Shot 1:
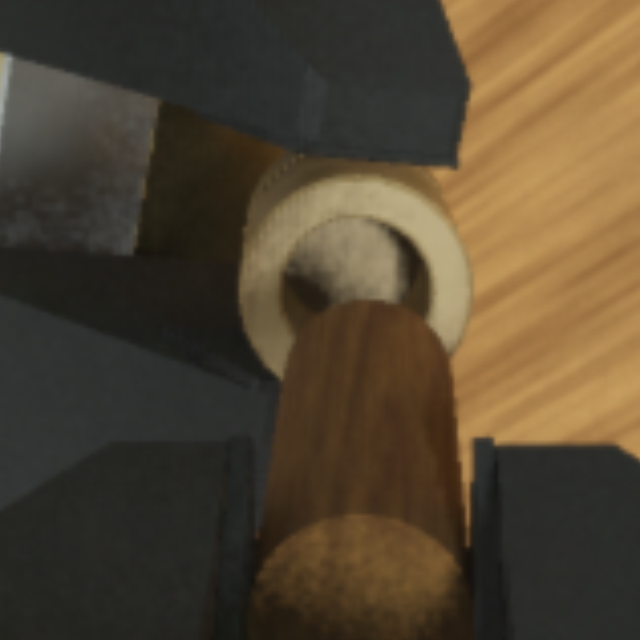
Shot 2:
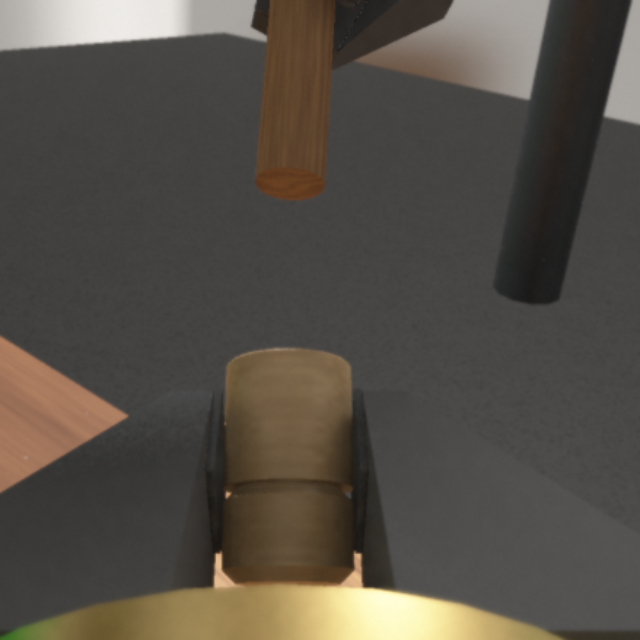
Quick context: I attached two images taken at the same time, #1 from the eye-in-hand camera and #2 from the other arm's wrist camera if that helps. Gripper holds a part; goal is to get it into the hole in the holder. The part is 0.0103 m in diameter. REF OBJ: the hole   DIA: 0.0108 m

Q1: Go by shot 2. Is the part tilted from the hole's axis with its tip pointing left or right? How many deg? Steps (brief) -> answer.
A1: Tip at [290, 184]
30 mm back along its center line: [302, 11]
If it were straight, that would be at [290, 14]
The difference has a component of 11.5 px right
At about 6.36 px/mm, that's 11.5 / 6.36 = 1.8 mm
Its rear end leans asin(1.8 / 30) = 3° that way, so its tip points left
Answer: left, 3 degrees
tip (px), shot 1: [368, 381]
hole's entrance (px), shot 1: [356, 293]
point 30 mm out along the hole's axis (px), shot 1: [369, 387]
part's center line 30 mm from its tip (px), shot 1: [363, 551]
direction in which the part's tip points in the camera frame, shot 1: [0.01, -0.28, 0.96]
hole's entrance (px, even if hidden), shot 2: [288, 366]
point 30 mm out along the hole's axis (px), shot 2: [289, 171]
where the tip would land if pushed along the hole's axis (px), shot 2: [289, 366]
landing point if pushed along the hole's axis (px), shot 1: [356, 294]
